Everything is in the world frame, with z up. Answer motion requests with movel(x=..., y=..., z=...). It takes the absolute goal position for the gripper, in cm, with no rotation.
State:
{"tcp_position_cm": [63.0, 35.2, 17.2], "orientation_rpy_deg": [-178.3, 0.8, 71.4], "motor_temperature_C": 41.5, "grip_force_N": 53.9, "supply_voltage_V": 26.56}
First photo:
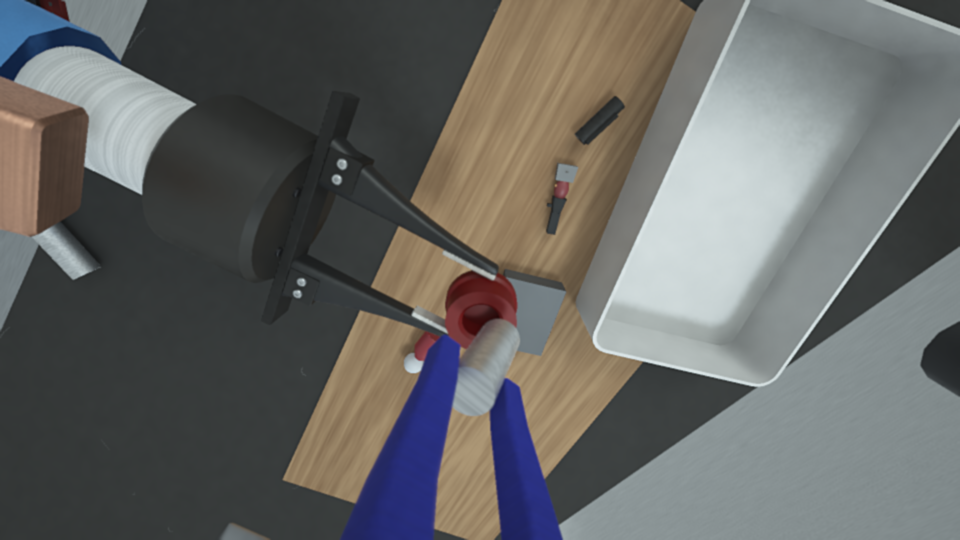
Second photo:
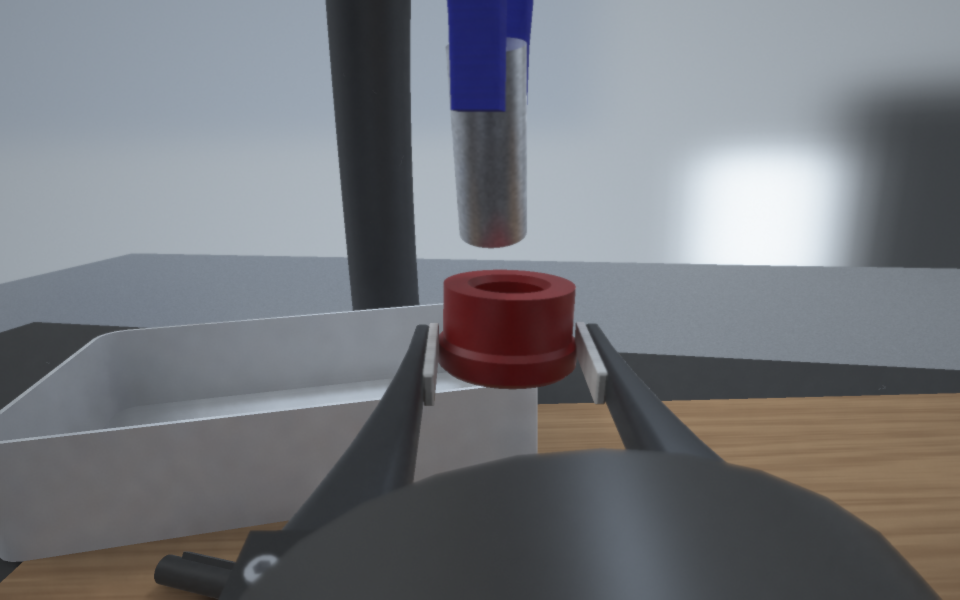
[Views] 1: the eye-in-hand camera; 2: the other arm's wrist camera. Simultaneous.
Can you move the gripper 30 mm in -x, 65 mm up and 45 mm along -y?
movel(x=60.0, y=30.7, z=23.7)
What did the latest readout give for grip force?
53.9 N
